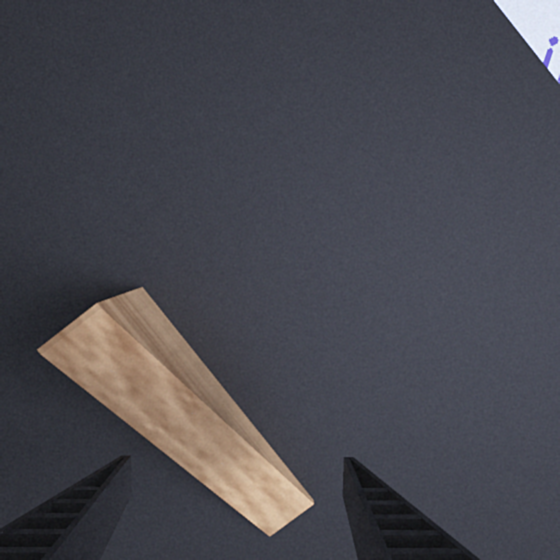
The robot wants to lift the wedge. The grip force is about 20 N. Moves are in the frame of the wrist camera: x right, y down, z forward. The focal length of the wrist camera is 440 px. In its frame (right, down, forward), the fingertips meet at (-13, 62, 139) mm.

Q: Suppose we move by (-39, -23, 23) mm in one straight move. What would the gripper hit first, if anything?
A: Nothing

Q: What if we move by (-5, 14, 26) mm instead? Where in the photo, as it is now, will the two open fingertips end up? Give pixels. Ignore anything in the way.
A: (140, 481) and (318, 482)

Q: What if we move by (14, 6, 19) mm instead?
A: (187, 469) and (373, 470)

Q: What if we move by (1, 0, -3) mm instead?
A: (130, 479) and (347, 480)

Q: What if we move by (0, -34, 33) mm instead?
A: (159, 351) and (330, 353)

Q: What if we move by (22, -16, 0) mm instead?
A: (202, 424) and (413, 426)
